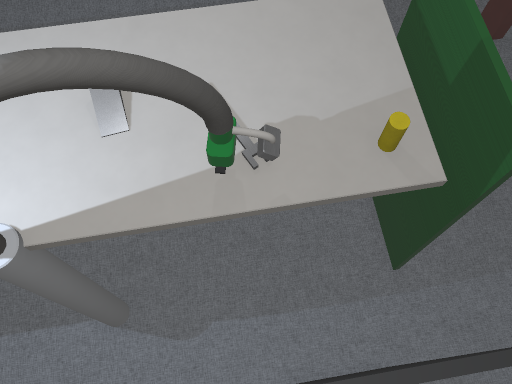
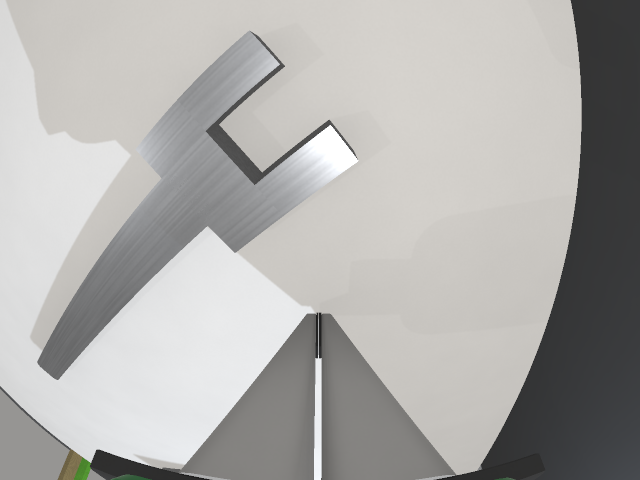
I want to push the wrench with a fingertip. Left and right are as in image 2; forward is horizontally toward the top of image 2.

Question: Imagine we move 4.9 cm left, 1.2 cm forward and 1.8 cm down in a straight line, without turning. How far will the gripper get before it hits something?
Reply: About 1.3 cm
